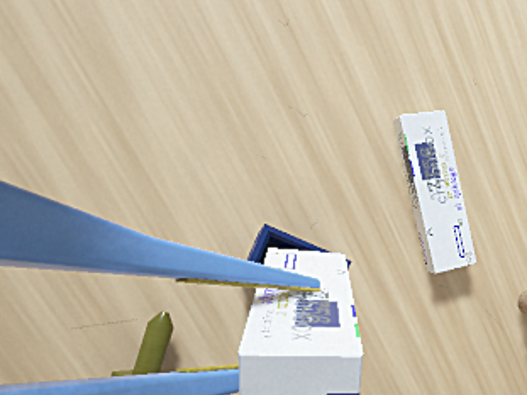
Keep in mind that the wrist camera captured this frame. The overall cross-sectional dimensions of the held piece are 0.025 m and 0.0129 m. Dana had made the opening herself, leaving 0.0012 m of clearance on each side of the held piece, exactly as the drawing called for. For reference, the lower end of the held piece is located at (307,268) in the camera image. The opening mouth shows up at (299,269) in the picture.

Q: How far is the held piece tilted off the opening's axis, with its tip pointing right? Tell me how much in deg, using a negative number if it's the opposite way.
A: 7.6
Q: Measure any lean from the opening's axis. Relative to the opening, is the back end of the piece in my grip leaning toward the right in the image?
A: No
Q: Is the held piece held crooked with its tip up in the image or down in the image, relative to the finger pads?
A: up
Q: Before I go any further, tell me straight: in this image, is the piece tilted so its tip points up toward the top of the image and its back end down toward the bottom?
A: Yes
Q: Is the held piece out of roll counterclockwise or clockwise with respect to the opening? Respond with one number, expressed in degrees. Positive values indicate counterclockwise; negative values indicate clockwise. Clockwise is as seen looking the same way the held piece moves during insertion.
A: 20.6
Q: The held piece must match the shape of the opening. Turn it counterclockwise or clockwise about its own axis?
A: clockwise
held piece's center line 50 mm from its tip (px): (304,323)
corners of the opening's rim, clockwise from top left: (270,235), (340,265), (325,300), (254,273)
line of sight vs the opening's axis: 5.7°
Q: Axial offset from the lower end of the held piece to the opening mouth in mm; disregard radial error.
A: Unclear from nearly end-on: about 10 to 33 mm. A side view would help.
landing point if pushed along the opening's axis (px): (301,267)
